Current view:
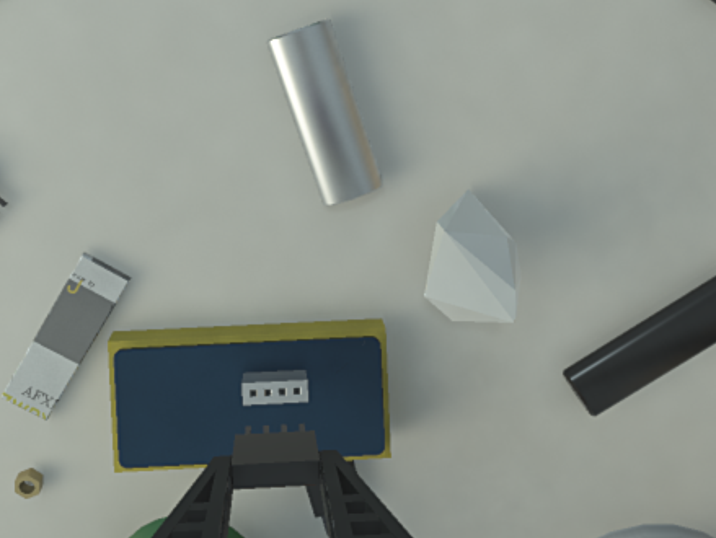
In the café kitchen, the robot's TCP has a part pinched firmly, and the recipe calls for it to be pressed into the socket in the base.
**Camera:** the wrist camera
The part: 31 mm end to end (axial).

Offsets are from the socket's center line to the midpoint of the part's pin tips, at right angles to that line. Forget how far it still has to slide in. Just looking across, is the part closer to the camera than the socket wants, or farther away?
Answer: closer
